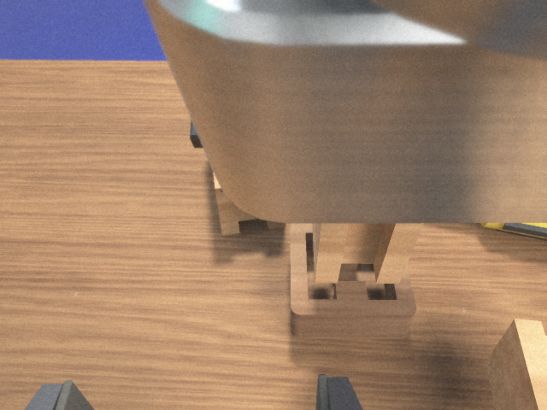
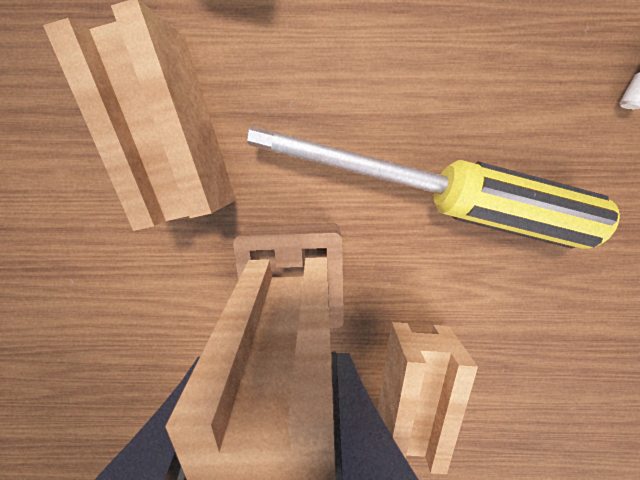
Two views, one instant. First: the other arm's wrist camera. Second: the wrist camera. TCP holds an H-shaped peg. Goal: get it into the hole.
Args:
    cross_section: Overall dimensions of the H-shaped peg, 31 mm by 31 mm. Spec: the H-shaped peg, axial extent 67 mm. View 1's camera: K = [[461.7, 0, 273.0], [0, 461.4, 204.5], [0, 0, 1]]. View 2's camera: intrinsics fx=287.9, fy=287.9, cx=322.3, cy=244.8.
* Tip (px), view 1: (353, 247)
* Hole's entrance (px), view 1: (348, 263)
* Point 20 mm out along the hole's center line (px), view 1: (353, 231)
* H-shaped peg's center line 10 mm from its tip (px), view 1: (356, 233)
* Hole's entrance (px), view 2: (290, 284)
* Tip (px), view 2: (290, 291)
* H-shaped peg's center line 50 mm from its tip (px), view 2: (272, 399)
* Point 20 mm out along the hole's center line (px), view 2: (284, 307)
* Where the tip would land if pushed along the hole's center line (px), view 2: (293, 282)
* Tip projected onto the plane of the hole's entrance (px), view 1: (350, 262)
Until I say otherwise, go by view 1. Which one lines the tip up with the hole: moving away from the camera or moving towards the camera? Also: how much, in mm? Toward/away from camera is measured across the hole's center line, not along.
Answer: Towards, 1 mm
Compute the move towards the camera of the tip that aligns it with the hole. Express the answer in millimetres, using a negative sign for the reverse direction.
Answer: 1
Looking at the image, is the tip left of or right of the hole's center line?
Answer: Right
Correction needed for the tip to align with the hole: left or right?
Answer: Left
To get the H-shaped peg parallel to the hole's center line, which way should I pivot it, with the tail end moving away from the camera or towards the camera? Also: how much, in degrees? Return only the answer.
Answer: Away, 6.2°
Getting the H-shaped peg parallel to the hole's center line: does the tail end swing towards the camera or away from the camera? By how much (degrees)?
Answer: Away, 6.2°
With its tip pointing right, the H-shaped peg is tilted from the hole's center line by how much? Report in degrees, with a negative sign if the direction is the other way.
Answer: -1.9
